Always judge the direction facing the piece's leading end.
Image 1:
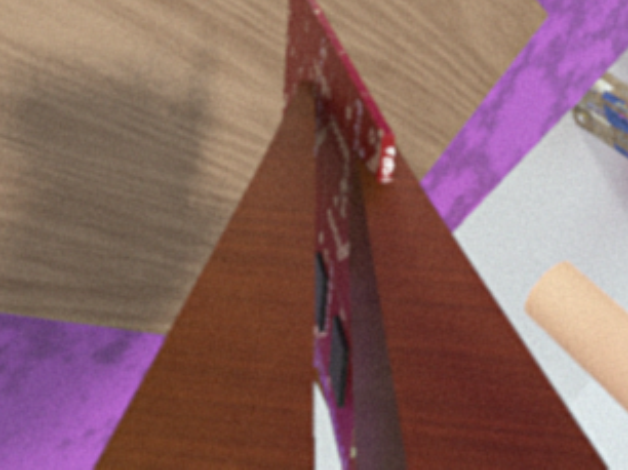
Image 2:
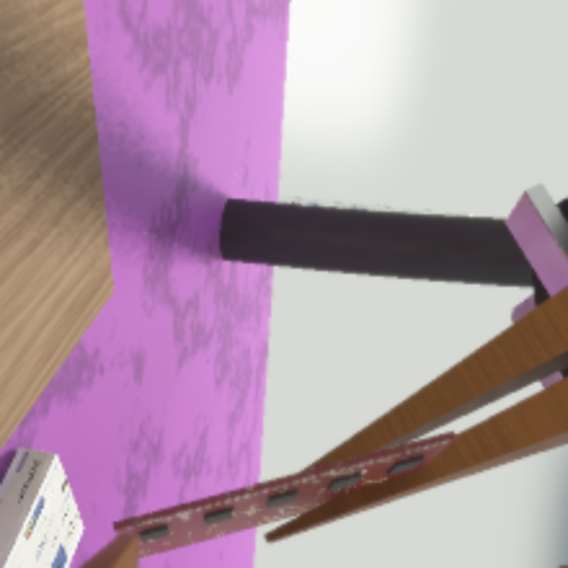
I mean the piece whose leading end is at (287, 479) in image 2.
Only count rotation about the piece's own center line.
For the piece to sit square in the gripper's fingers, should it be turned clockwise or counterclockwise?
Counterclockwise
